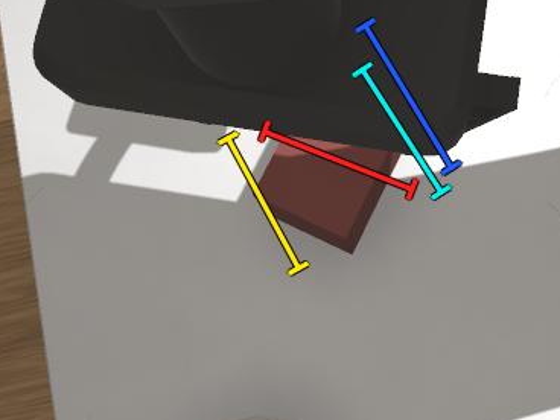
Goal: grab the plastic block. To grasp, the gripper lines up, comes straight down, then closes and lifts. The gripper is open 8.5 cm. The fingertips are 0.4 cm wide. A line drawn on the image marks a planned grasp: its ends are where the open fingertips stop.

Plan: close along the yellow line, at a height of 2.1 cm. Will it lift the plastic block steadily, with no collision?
No
